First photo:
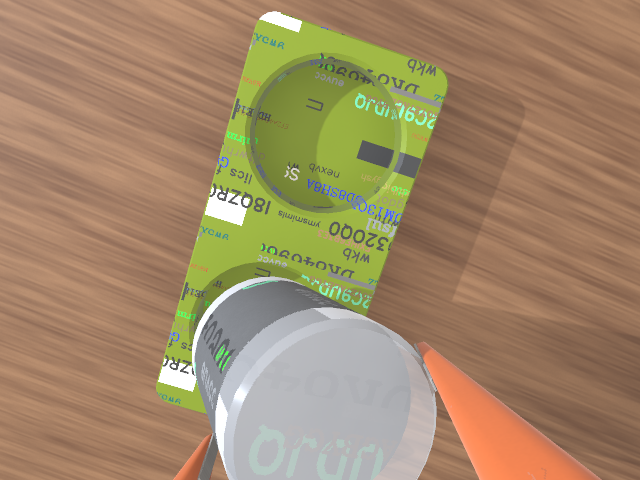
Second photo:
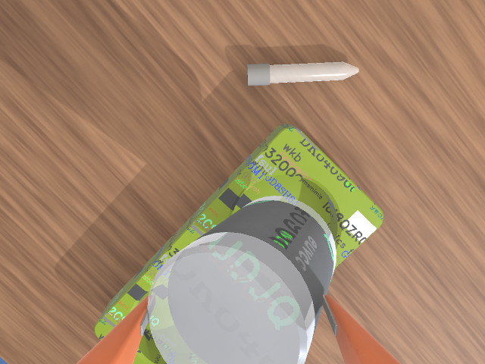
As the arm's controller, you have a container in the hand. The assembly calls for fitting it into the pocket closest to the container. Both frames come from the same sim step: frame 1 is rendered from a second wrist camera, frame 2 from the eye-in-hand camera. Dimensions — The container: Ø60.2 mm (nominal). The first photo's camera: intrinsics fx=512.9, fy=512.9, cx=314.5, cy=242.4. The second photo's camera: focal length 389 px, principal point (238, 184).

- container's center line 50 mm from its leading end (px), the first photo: (302, 389)
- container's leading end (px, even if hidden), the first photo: (265, 348)
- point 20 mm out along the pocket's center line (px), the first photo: (258, 352)
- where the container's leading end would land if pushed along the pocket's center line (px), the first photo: (271, 324)
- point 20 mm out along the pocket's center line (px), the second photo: (288, 240)
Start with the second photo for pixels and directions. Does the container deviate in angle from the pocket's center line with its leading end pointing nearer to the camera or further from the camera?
further
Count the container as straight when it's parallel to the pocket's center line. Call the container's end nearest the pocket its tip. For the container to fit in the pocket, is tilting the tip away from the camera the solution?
No
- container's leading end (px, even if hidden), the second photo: (279, 249)
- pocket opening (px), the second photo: (284, 228)
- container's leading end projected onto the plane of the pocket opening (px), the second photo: (275, 232)
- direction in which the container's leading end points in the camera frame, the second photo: [0.35, -0.18, 0.92]
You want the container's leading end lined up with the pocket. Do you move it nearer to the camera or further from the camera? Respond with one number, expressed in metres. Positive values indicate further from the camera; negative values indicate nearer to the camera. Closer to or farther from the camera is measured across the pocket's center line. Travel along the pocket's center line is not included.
-0.001
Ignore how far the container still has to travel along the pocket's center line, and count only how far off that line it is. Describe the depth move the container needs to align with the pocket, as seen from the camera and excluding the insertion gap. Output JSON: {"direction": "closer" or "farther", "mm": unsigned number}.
{"direction": "closer", "mm": 1}
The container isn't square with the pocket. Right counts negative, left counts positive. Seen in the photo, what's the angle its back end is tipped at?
19°
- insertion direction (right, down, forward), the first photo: [0.00, -0.22, 0.98]
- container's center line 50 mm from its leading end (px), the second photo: (250, 289)
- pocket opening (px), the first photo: (263, 334)
